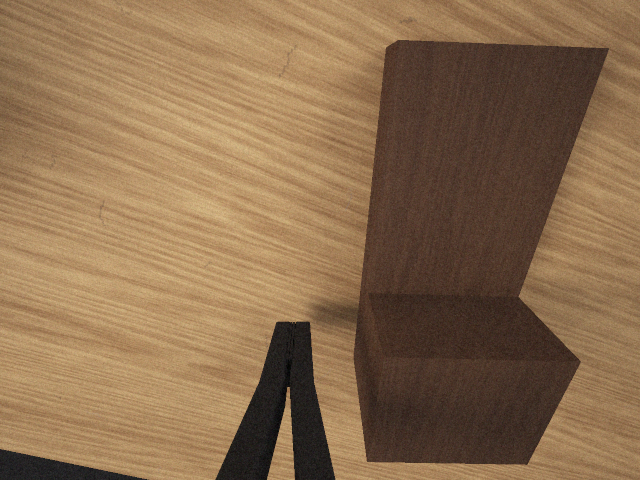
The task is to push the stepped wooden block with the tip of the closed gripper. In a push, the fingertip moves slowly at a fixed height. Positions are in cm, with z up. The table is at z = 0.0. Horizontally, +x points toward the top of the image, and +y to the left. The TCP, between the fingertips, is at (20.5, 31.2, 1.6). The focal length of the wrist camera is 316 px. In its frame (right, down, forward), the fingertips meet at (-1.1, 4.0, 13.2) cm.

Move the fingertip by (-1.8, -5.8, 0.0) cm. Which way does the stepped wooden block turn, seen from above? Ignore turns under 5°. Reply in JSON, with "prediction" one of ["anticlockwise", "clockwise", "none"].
{"prediction": "anticlockwise"}

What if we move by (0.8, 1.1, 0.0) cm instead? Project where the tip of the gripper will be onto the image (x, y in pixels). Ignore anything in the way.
(266, 320)

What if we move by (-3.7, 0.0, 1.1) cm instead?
(294, 418)
